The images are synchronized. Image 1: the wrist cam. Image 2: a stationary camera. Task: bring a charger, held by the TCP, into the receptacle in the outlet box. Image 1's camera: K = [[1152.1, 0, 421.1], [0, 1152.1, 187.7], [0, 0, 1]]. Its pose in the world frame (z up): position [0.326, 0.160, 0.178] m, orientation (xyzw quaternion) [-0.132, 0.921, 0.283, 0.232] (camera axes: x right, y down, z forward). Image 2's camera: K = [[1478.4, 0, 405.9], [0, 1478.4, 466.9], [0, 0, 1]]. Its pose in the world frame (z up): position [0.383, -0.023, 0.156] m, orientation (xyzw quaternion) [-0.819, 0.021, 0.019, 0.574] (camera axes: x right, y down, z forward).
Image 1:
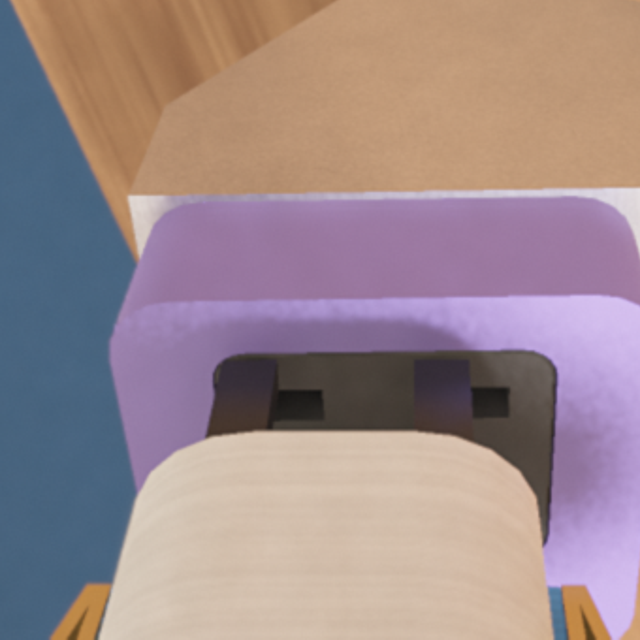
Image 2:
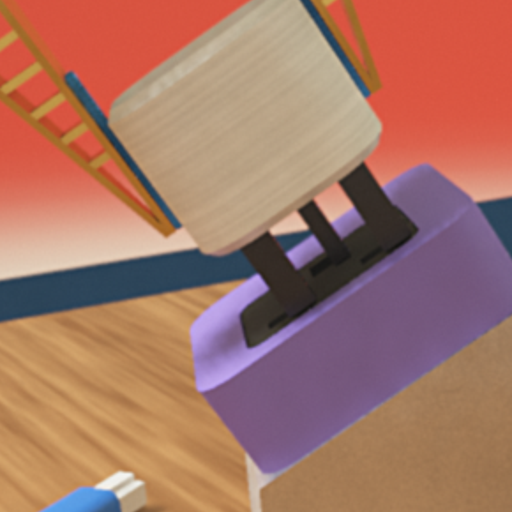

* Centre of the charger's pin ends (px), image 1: (349, 430)
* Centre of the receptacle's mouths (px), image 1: (388, 462)
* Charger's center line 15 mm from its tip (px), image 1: (342, 528)
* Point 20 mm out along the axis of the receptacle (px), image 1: (384, 597)
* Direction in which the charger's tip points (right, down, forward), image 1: [0.00, -0.53, 0.85]
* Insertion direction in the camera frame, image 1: [0.00, -0.52, 0.85]
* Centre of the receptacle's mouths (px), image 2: (324, 274)
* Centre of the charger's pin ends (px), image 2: (346, 265)
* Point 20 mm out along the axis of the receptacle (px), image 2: (267, 192)
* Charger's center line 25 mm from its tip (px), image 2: (272, 160)
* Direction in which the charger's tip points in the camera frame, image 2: [0.55, 0.76, 0.35]
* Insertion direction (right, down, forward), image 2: [0.54, 0.76, 0.36]
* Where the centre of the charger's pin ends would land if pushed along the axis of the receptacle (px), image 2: (346, 266)
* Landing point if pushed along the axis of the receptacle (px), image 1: (349, 429)
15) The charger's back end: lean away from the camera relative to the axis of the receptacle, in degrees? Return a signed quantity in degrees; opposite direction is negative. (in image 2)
1
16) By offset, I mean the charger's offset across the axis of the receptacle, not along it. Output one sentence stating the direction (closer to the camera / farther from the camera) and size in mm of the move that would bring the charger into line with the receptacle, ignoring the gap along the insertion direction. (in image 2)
Move it 5.7 mm farther from the camera.
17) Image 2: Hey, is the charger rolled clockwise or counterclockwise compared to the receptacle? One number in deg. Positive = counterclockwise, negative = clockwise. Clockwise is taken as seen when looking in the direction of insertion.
-1
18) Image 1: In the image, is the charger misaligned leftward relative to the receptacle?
Yes
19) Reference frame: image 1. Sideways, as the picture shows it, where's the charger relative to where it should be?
Too far left
